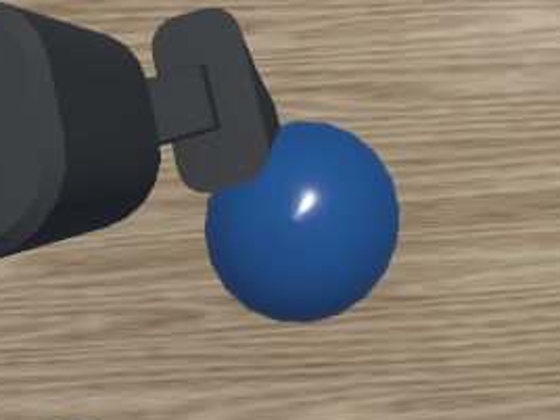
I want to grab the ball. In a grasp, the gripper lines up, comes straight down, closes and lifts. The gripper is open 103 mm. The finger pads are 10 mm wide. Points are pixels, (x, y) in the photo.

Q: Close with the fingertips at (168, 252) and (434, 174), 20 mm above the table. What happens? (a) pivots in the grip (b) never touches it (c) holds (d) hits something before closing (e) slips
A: c
